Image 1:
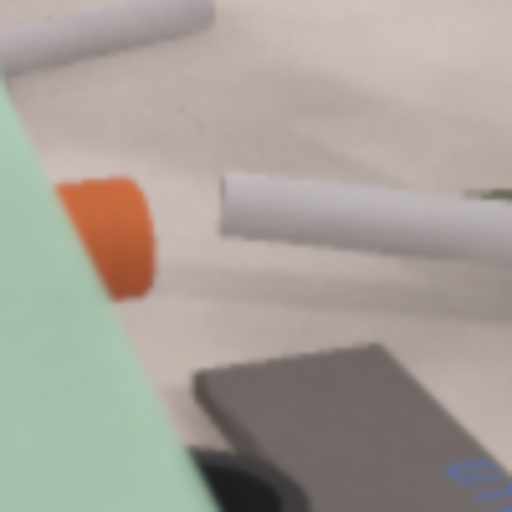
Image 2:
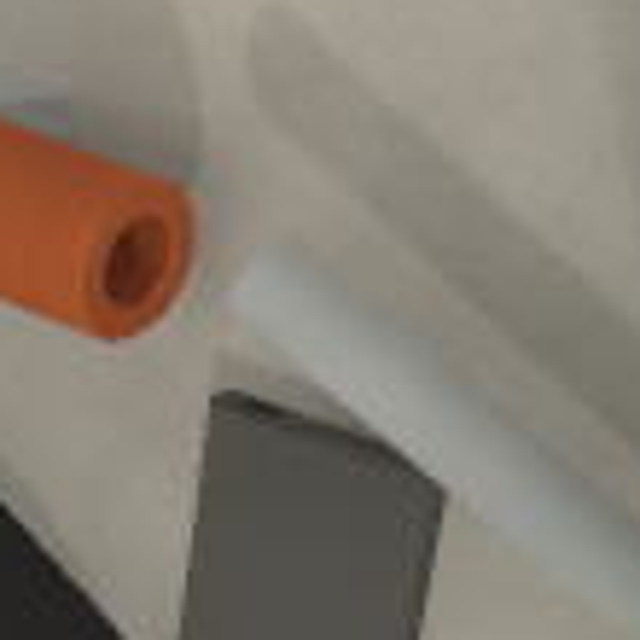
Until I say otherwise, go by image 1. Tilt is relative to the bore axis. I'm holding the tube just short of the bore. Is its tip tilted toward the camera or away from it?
Away from the camera.
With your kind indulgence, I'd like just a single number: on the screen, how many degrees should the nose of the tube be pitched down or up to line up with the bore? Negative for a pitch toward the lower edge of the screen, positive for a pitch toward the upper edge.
-13°
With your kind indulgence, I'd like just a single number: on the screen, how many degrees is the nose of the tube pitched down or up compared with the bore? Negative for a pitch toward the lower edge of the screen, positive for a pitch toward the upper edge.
+13°
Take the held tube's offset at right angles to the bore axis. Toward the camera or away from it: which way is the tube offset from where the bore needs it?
Away
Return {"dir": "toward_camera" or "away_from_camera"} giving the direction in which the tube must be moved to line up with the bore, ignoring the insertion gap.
{"dir": "toward_camera"}
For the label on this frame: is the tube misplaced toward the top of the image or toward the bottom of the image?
Top
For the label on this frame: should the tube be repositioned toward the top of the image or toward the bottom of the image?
Bottom
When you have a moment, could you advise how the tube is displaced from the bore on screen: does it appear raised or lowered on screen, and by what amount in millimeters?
Raised, 2.7 mm
